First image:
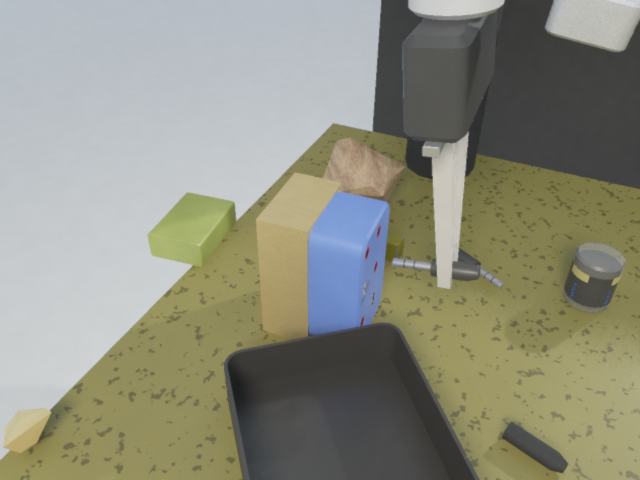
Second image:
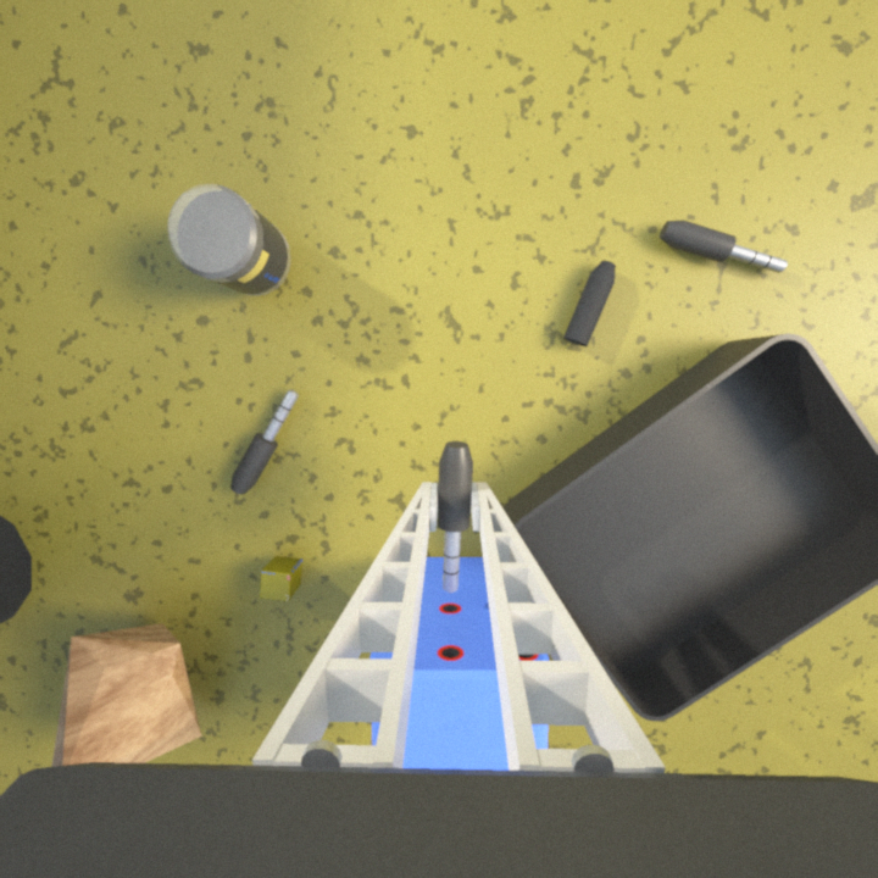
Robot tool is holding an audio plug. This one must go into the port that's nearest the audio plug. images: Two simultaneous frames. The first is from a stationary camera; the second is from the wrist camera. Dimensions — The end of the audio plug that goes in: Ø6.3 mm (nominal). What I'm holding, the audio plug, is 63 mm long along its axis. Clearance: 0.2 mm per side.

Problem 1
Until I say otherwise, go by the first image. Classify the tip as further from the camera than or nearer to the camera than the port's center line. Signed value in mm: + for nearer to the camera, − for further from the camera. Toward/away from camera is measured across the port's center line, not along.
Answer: 5.5
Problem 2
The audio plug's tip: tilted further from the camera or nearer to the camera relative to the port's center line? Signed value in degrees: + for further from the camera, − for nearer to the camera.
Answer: 9
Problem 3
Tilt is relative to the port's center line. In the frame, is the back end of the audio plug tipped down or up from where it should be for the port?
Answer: up
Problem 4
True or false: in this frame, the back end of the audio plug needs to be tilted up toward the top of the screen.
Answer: False
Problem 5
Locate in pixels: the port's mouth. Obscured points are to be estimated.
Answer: [375, 266]
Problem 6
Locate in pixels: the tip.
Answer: [392, 262]
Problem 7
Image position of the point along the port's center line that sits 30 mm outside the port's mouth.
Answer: [414, 276]
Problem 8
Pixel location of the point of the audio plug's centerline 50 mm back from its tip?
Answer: [460, 271]
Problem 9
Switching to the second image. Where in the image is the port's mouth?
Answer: [450, 608]
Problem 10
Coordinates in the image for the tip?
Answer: [450, 589]
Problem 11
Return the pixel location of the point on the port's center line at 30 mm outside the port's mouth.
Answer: [449, 541]
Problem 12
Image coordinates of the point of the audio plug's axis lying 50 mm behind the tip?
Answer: [455, 476]
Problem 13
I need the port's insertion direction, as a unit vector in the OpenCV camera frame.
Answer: [0.01, 0.99, 0.13]
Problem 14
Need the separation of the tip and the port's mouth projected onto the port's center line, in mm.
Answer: 12.6 mm
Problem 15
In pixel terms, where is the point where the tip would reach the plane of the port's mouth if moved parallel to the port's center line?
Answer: [450, 618]
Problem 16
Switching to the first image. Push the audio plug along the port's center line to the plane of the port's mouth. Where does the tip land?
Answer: [376, 257]
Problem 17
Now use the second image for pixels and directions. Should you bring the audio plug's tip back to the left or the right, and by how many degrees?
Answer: The right, 3°
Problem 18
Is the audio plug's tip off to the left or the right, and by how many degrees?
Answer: The left, 3°
